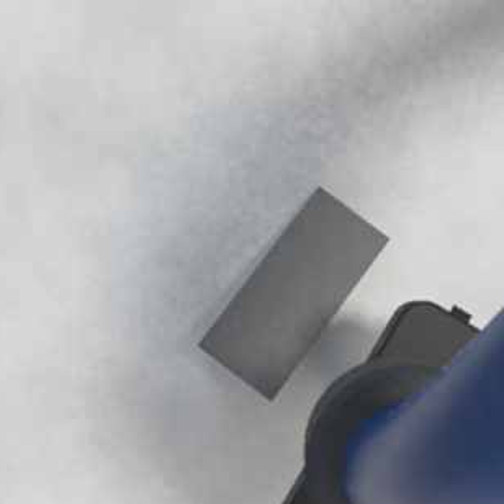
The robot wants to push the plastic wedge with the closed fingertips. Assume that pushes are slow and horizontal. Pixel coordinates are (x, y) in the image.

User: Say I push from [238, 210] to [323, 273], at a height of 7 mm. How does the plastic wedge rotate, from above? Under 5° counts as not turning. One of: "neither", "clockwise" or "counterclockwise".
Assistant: clockwise
